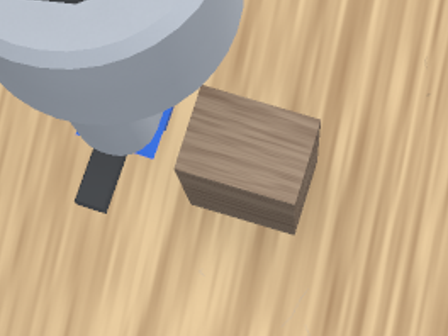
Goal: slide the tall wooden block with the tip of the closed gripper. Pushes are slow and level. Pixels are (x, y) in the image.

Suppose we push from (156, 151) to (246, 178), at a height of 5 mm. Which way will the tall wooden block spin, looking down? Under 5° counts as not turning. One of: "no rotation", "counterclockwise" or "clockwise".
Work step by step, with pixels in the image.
In the image, it goes mostly right.
The center of mass is at (251, 165). Projected to the push's height, it's at (253, 180).
The push's line passes through the center of mass.
Pushing right, through the center of mass, slides it with almost no turn.
Answer: no rotation
